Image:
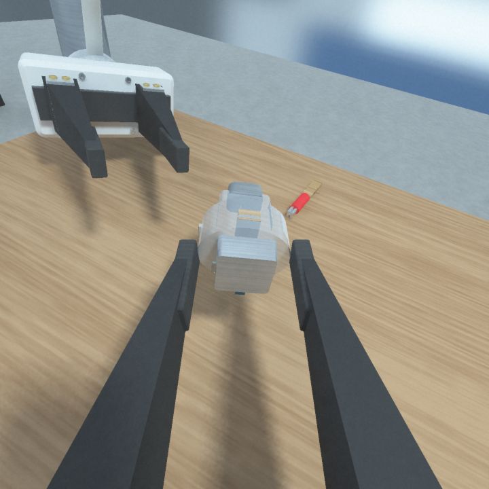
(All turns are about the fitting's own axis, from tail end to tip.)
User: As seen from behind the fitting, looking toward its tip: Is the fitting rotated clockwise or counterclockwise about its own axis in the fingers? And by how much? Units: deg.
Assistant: 8° clockwise
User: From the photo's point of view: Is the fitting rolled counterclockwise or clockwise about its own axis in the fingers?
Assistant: clockwise
